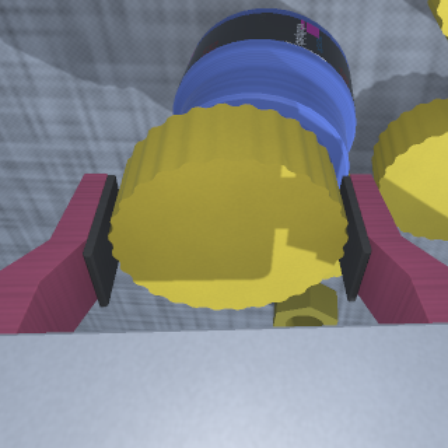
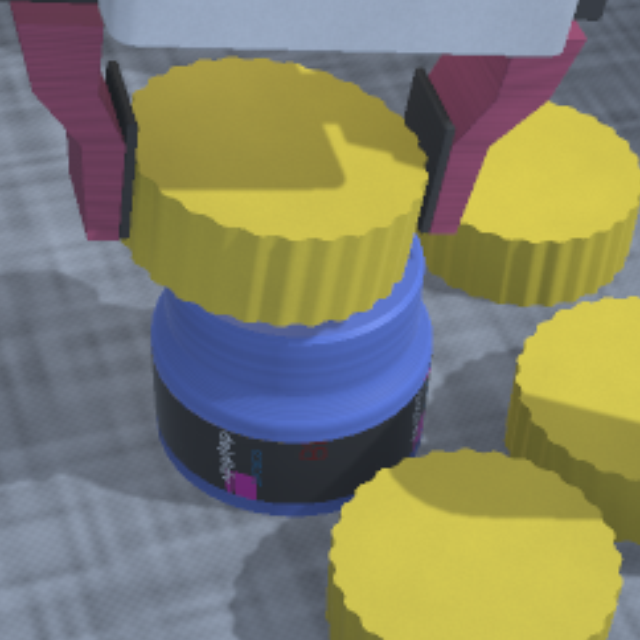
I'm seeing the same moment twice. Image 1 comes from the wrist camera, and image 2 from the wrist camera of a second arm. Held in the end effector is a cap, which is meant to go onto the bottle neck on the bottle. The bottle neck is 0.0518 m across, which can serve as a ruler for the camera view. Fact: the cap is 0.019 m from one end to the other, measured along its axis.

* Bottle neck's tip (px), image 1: [257, 171]
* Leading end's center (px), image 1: [231, 189]
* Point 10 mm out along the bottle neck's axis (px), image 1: [253, 197]
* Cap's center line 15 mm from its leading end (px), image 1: [230, 232]
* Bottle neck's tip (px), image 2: [294, 251]
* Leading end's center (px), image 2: [264, 229]
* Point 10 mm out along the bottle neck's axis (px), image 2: [295, 210]
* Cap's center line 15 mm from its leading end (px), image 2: [274, 163]
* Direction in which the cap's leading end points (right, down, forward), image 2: [-0.21, 0.63, 0.75]
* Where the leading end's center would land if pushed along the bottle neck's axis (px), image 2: [263, 257]
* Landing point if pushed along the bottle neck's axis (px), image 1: [234, 171]
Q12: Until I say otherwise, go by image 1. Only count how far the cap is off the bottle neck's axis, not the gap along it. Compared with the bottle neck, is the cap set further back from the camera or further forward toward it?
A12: Further back
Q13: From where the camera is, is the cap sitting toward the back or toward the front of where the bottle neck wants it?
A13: back
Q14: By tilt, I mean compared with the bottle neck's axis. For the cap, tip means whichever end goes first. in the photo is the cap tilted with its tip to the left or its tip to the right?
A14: left
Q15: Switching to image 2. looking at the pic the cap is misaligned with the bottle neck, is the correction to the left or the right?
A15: to the right
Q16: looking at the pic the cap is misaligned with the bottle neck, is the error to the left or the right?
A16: to the left
